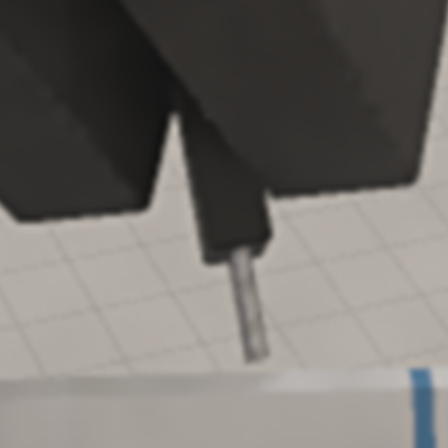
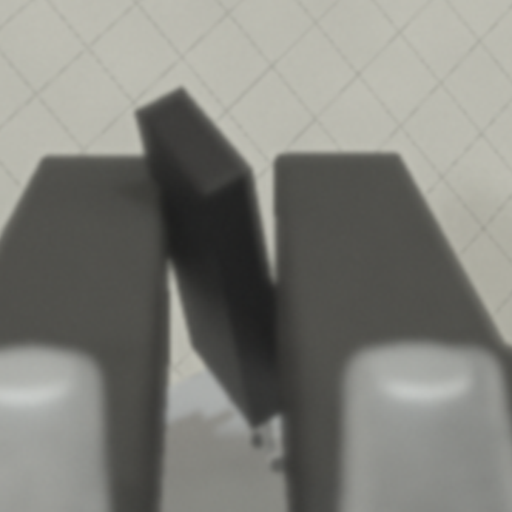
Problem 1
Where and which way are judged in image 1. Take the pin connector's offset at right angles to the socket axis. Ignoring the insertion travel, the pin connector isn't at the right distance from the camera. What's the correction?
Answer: Bring it closer to the camera.
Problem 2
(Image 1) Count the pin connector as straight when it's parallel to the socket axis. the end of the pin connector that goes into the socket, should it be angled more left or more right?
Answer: left
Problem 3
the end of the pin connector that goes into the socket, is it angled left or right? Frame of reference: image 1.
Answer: right
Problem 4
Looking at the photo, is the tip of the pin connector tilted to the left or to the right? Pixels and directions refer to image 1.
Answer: To the right.
